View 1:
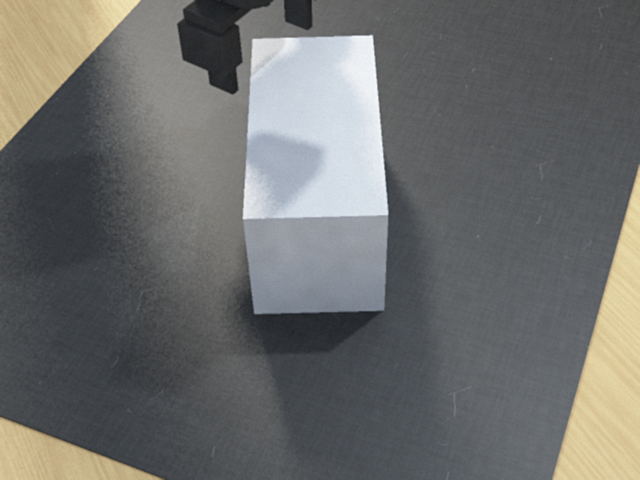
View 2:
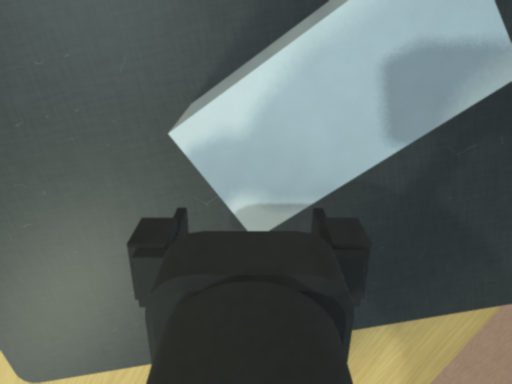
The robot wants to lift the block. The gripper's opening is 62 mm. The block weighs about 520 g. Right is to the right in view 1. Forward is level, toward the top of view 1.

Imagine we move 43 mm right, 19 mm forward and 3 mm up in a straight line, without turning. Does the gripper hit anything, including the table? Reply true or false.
true
